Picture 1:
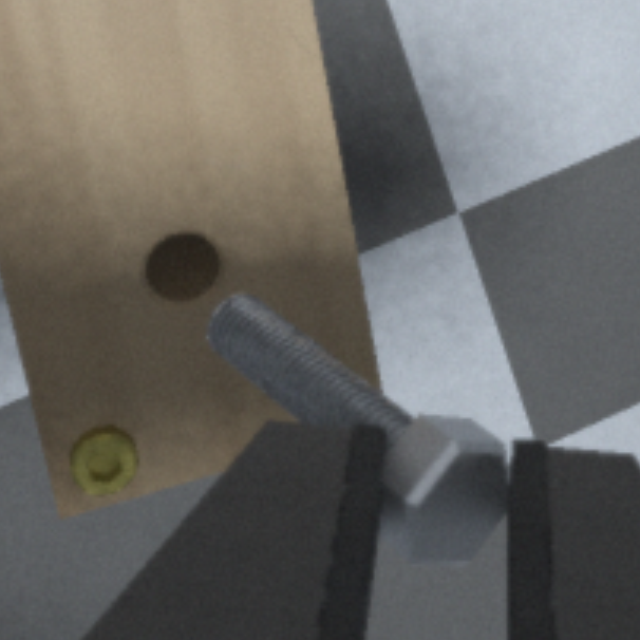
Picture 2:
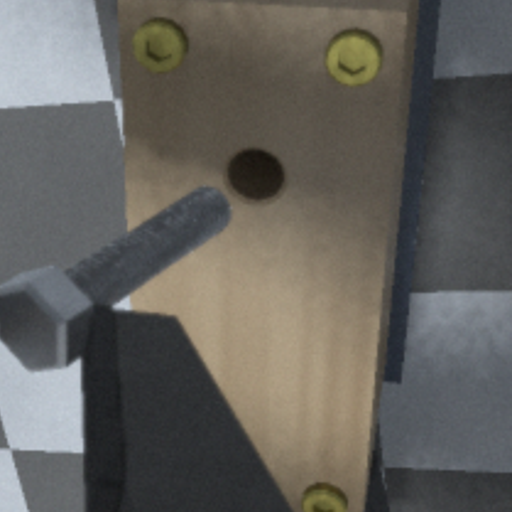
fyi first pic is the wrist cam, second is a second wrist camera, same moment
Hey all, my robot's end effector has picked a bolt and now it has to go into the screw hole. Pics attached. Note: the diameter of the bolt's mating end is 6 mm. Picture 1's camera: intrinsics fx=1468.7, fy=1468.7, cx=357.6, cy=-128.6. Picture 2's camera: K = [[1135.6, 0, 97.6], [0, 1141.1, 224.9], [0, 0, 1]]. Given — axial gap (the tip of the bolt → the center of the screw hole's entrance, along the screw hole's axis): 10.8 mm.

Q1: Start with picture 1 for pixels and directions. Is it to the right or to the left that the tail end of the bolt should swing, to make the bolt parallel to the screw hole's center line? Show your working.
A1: Tip at [234, 323]
30 mm back along its center line: [435, 483]
If it were straight, that would be at [297, 523]
The difference has a component of 145.8 px to the right
At about 13.73 px/mm, that's 145.8 / 13.73 = 10.6 mm
Its tail end leans asin(10.6 / 30) = 21° that way, so its tip points to the left
Answer: Left
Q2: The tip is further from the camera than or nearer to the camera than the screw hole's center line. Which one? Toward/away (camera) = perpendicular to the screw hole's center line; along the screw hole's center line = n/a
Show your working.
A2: Picture 1: tip at [234, 323], screw hole at [183, 270]
Picture 2: tip at [211, 208], screw hole at [254, 176]
Let g be the gap along the axis, d the offset away from picture 1's camera, and s the offset to the right in picture 1
s ≈ 3.2 mm
In picture 1 it looks 5.8 mm out along the axis: 0.45 g + 0.89 d - 0.02 s = 5.8
In picture 2 it looks 5.3 mm out along the axis: 0.49 g - 0.81 d + 0.32 s = 5.3
Solving: g = 10.7 mm, d = 1.2 mm
Answer: Further
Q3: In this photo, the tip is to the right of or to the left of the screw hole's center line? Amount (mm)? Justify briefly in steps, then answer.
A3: Tip at [234, 323], screw hole at [183, 270]
Gap along the axis ≈ 10.8 mm
Pushed straight in, it lands at [217, 270]
Its miss has a component of 32.9 px to the right
Scale that way ≈ 10.37 px/mm
Offset = 32.9 / 10.37 = 3.2 mm
Answer: Right, 3.2 mm
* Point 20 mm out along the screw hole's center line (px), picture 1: [211, 375]
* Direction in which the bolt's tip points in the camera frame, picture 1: [-0.57, -0.15, 0.81]
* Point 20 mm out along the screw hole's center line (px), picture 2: [223, 257]
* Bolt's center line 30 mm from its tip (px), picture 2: [49, 315]
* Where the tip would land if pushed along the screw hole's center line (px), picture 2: [229, 167]
